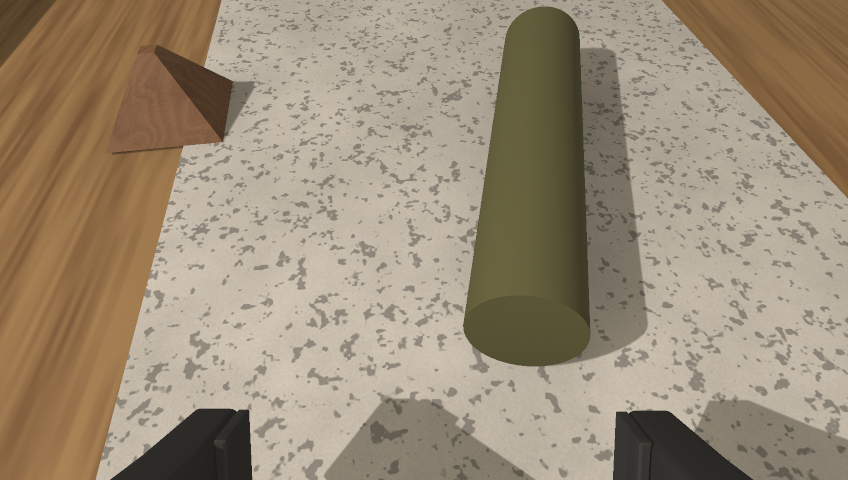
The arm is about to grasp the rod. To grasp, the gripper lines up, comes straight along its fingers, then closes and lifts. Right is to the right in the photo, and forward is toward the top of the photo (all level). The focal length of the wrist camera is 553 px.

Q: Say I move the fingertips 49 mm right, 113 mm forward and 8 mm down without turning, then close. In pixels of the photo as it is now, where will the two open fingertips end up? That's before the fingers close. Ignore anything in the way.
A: [456, 150] and [669, 149]

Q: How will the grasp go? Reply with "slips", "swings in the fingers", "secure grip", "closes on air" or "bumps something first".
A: secure grip
